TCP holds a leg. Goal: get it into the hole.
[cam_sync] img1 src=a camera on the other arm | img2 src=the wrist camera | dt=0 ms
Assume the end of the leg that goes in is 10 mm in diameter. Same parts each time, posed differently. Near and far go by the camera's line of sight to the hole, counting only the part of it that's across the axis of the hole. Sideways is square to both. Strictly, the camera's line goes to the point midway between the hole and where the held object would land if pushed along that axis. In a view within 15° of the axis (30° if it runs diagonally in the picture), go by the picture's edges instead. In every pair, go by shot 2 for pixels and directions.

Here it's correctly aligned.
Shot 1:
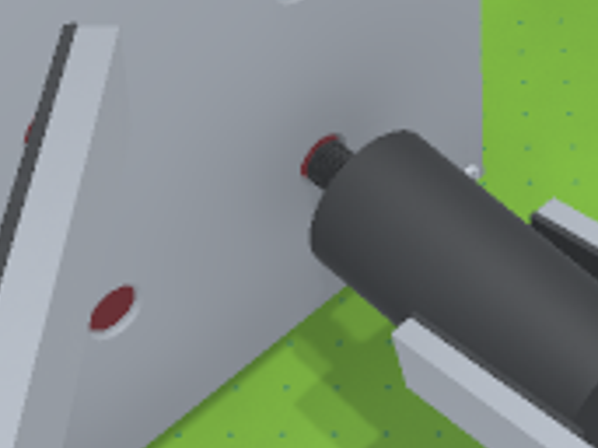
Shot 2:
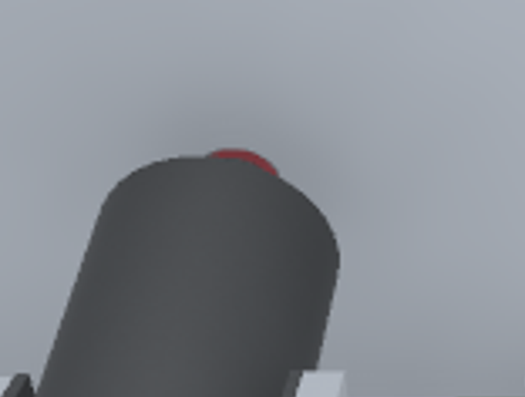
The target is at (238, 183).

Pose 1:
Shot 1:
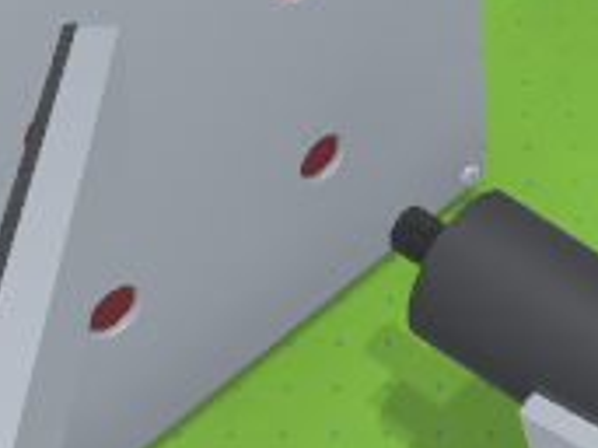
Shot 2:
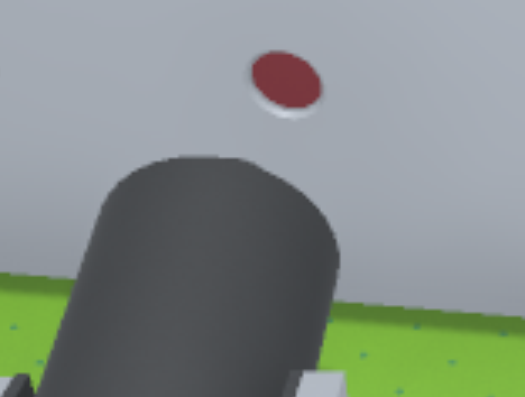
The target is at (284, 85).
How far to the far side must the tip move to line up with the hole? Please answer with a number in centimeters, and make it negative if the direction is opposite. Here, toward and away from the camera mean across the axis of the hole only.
0.0
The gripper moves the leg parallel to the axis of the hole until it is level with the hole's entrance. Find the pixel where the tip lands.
(284, 85)
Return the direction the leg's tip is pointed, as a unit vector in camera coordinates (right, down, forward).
[-0.01, -0.69, 0.72]

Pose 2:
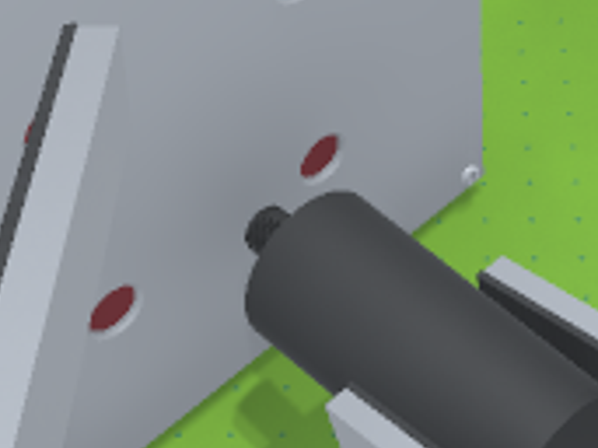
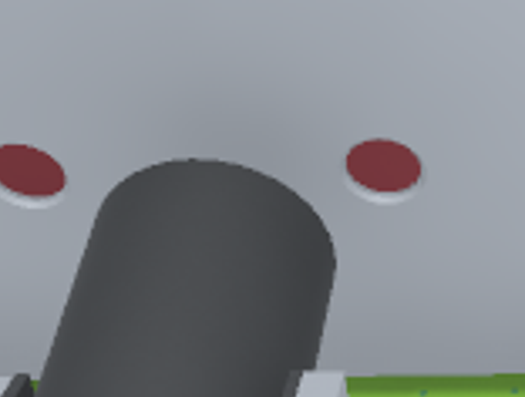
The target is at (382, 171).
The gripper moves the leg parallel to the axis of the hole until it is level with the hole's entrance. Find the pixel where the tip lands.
(240, 163)
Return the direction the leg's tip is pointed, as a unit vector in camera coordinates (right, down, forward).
[-0.03, -0.67, 0.74]

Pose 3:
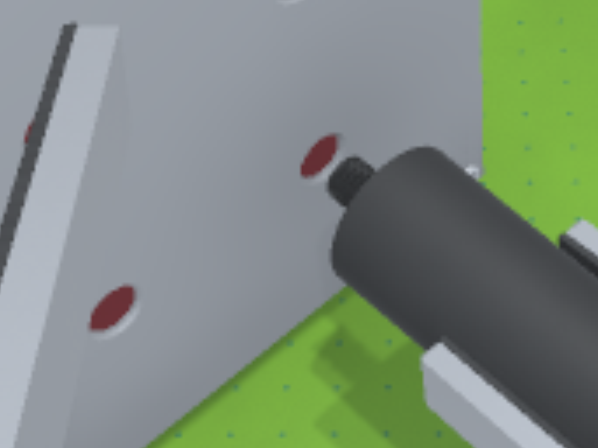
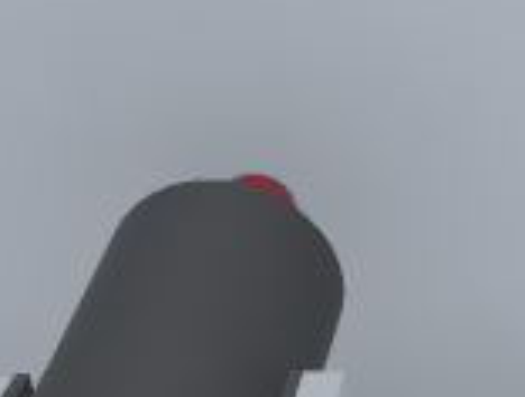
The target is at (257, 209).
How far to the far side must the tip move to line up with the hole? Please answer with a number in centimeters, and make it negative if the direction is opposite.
0.0
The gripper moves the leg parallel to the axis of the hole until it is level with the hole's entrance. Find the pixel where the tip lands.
(257, 207)
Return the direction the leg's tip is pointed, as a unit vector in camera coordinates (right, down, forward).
[-0.01, -0.55, 0.83]

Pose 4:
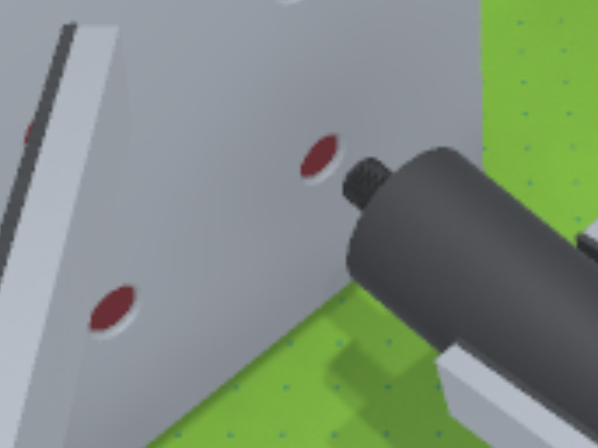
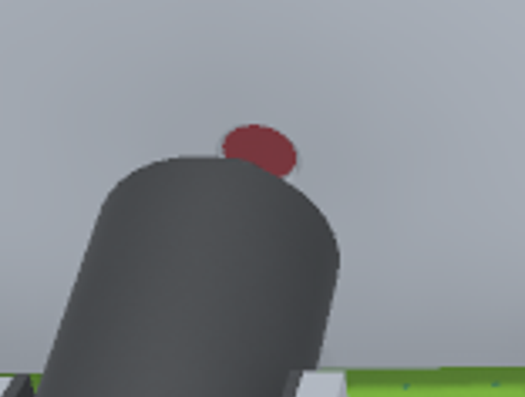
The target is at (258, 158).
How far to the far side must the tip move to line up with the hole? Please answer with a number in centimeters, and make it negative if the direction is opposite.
0.4
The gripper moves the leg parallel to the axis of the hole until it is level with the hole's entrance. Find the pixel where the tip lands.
(252, 134)
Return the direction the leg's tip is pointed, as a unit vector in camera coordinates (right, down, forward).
[-0.01, -0.69, 0.72]

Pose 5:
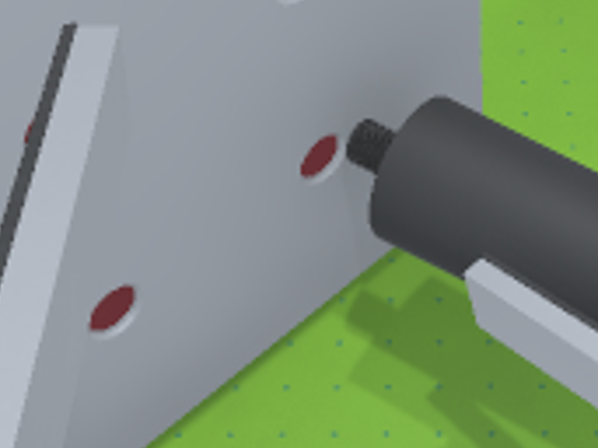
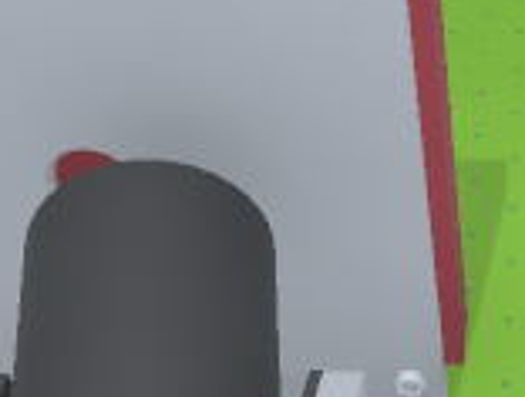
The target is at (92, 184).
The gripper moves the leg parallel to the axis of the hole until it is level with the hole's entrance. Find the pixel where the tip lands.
(156, 186)
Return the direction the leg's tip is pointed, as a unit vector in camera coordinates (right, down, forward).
[-0.22, -0.67, 0.71]
